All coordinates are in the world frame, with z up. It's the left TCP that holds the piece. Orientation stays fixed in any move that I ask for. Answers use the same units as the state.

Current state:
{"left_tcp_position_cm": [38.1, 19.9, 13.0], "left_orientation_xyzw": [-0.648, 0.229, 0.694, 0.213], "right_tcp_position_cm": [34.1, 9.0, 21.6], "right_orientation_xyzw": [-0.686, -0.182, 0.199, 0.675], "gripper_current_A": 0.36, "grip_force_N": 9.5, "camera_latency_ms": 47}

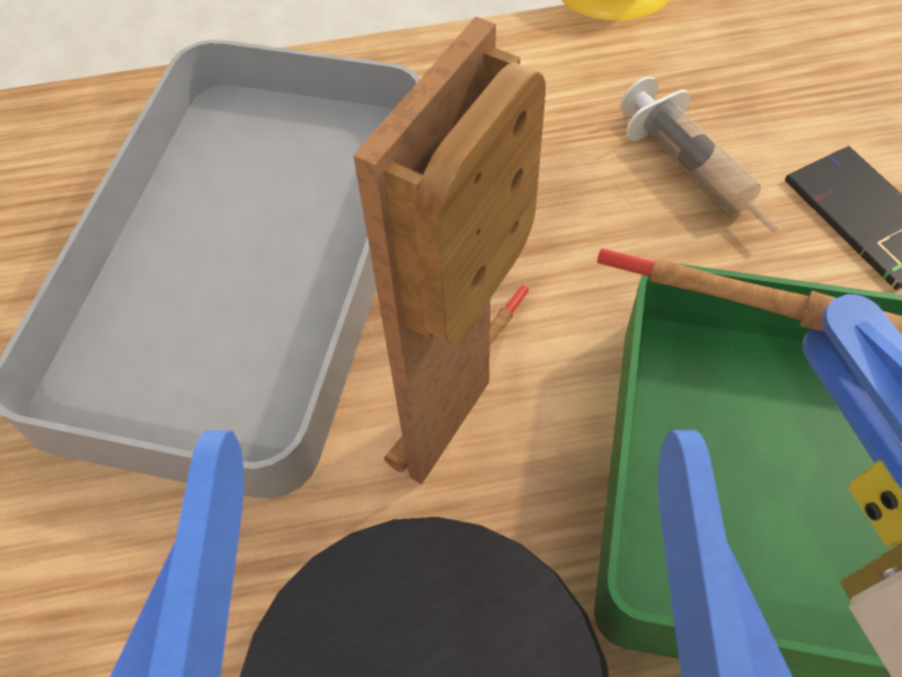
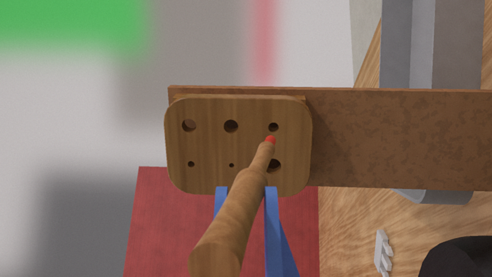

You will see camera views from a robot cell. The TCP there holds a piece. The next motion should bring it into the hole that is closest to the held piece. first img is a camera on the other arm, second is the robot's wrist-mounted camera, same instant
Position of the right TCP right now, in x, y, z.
[34.1, 9.0, 21.6]
